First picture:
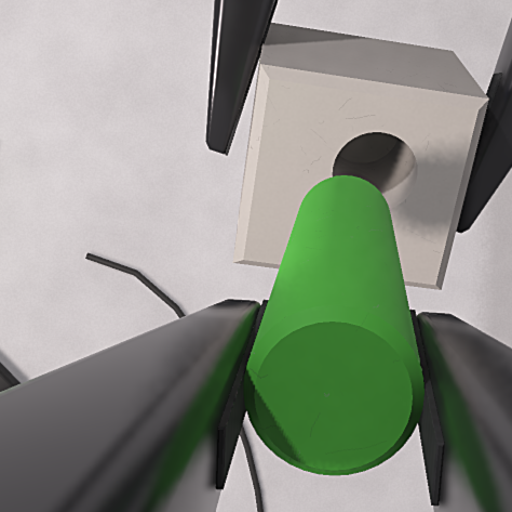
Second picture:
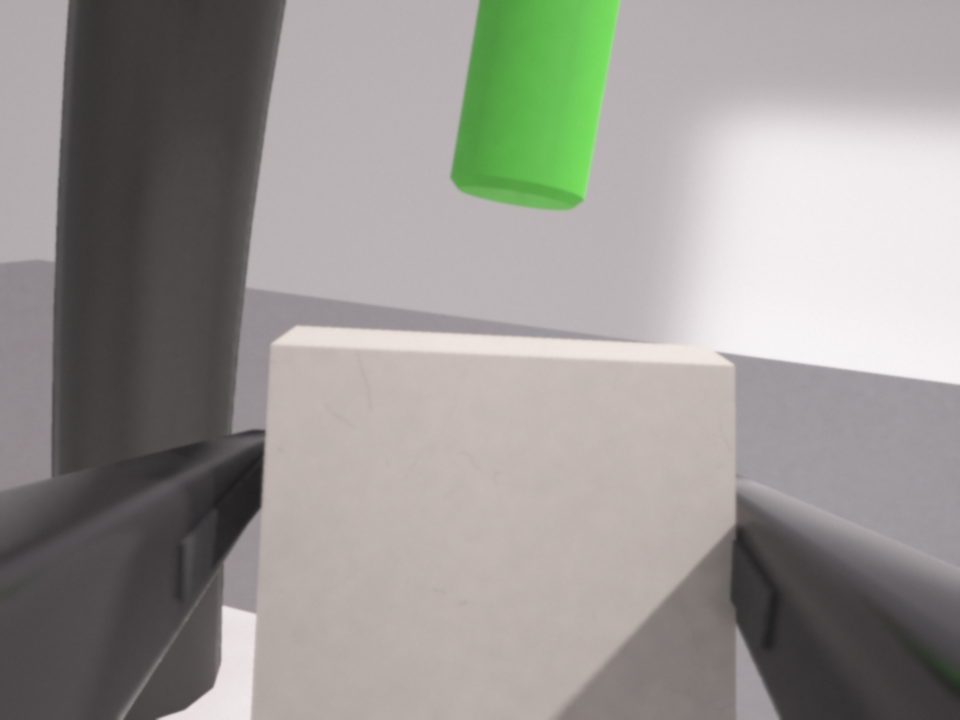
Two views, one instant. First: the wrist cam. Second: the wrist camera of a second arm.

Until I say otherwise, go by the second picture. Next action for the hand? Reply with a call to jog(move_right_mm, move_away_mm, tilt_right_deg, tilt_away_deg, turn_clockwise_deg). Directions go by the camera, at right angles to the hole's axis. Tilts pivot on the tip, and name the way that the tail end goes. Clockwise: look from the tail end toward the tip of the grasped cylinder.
jog(-7.1, -4.3, -8, 10, 0)
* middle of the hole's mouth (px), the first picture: (375, 172)
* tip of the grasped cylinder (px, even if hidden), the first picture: (344, 220)
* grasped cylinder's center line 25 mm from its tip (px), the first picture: (342, 250)
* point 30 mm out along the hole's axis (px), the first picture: (389, 229)
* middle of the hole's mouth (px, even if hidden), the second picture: (457, 351)
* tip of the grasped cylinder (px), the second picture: (515, 198)
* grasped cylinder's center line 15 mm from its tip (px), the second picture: (534, 87)
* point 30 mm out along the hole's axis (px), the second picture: (464, 126)
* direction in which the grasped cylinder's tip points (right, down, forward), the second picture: [-0.17, 0.98, 0.08]
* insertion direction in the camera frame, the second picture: [-0.03, 0.99, -0.10]
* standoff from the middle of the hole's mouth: 21.7 mm
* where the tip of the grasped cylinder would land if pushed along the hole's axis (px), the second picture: (511, 356)
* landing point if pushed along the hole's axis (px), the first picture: (338, 180)
